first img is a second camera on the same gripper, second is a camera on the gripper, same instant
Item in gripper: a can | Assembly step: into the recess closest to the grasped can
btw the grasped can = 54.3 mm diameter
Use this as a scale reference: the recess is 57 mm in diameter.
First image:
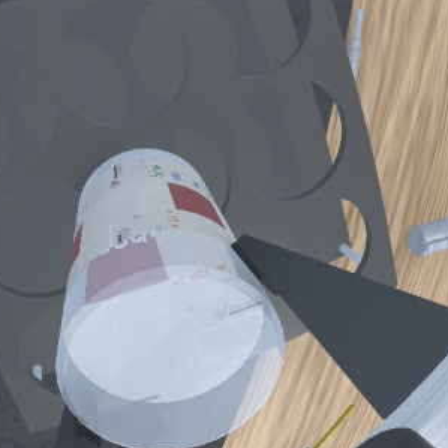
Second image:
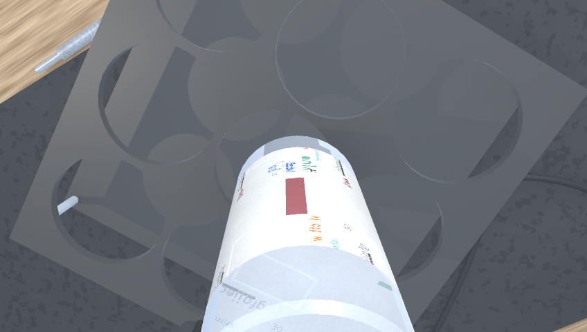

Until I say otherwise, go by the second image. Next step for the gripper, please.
Tilt the can's rear end 5.5° to the left and 3.3° toward the viewer, pivoting on its leading end. Move the can 12.9 mm to the left and 3.9 mm toward the viewer. Then slide it straight in.

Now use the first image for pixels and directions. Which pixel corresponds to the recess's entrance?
(168, 192)

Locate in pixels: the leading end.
(143, 210)

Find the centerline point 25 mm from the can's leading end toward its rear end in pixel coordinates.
(148, 232)

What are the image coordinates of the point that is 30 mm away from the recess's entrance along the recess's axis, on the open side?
(185, 213)

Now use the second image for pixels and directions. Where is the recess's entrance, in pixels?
(273, 169)

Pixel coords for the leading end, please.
(296, 192)

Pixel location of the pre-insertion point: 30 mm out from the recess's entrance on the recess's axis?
(266, 190)

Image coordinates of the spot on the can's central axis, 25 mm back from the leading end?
(298, 216)

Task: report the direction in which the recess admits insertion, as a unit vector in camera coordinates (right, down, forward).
[0.06, -0.27, 0.96]

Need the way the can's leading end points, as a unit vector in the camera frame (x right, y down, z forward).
[-0.02, -0.35, 0.94]

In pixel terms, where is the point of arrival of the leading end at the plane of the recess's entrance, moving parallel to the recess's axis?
(298, 184)

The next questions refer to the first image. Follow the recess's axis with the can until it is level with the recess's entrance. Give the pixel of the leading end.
(139, 202)
